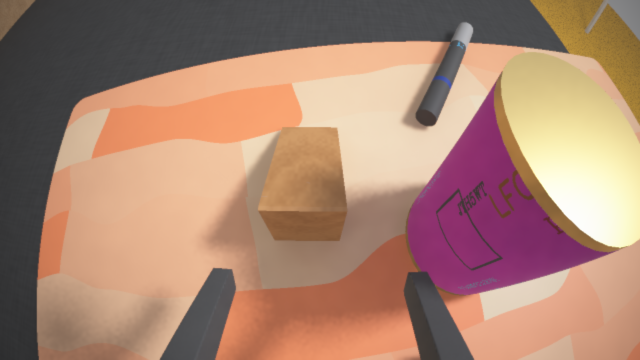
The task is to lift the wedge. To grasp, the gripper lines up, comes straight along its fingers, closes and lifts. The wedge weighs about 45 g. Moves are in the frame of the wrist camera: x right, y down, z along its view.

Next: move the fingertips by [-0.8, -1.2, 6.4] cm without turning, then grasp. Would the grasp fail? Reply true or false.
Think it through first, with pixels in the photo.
Open fingertips: [252, 219] and [359, 221]
Their height above the table: 1.0 cm
Way in: clear.
The fingers overlap it by 1.6 cm from their tips.
Width at the pads: 3.6 cm
Once gripped, the pads press on it head-on.
Weight: about 45 g
Center of mass: [306, 185]
The pads can hold that.
Answer: false

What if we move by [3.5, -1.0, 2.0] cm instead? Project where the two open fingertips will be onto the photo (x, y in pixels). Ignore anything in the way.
[334, 239] and [470, 236]

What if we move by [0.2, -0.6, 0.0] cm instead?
[238, 262] and [411, 264]

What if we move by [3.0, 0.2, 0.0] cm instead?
[321, 287] and [480, 280]

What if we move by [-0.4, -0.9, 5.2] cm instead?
[255, 229] and [371, 232]
